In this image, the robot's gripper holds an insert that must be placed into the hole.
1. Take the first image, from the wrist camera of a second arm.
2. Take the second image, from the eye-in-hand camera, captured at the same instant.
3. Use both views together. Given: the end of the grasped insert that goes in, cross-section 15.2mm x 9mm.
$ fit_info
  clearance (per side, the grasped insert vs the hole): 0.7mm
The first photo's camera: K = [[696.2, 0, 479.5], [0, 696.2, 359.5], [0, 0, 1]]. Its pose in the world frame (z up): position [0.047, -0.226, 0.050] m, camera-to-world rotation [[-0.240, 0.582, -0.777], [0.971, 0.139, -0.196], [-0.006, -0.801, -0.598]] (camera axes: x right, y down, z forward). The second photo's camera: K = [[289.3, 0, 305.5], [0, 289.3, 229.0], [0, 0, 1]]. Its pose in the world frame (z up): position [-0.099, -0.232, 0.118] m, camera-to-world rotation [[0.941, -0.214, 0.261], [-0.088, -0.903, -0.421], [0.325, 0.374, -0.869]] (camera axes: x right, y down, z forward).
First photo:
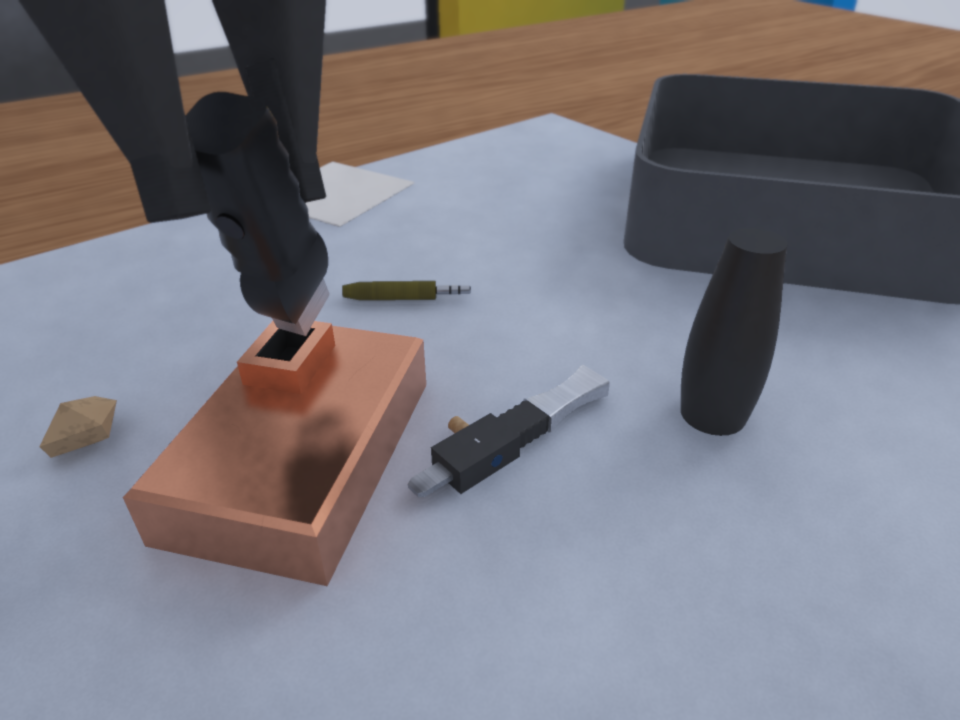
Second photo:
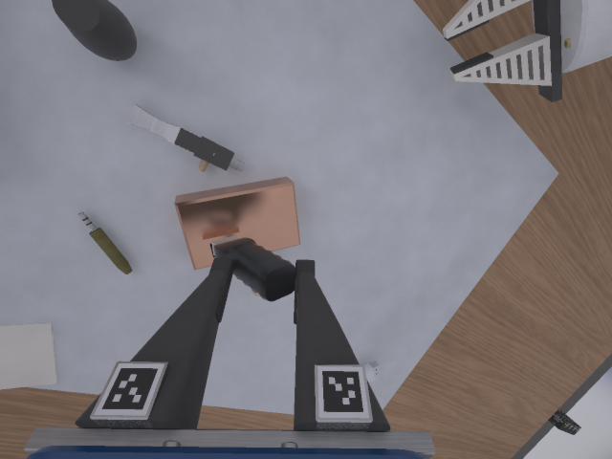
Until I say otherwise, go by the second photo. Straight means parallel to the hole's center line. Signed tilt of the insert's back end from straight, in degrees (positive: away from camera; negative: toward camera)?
-3°
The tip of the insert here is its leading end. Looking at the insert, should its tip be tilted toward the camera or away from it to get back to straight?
toward
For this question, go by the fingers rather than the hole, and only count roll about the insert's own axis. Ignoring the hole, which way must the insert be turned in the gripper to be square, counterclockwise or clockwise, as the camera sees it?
It must be turned clockwise in the gripper.
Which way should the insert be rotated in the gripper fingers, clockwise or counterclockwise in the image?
Clockwise
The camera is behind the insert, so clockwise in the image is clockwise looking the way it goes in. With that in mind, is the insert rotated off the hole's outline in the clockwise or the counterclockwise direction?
It's rotated off in the clockwise direction.
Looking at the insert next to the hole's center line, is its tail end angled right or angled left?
Right
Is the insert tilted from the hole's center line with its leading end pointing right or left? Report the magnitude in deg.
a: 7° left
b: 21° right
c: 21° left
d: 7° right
c
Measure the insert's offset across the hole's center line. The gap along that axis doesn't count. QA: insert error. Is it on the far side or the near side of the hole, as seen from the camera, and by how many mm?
Near side, 8 mm
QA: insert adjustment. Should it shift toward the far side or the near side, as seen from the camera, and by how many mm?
Far side, 8 mm
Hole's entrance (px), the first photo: [286, 341]
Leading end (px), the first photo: [304, 312]
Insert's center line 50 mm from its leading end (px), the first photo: [244, 178]
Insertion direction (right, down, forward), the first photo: [0.01, 0.80, 0.60]
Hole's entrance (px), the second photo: [224, 247]
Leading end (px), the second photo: [223, 244]
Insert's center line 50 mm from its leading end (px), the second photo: [264, 271]
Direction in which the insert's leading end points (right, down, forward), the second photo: [-0.63, -0.24, 0.73]
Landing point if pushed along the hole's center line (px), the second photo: [222, 237]
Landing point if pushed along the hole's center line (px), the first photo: [310, 345]
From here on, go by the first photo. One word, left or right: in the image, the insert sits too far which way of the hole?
right
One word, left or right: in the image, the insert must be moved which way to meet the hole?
left
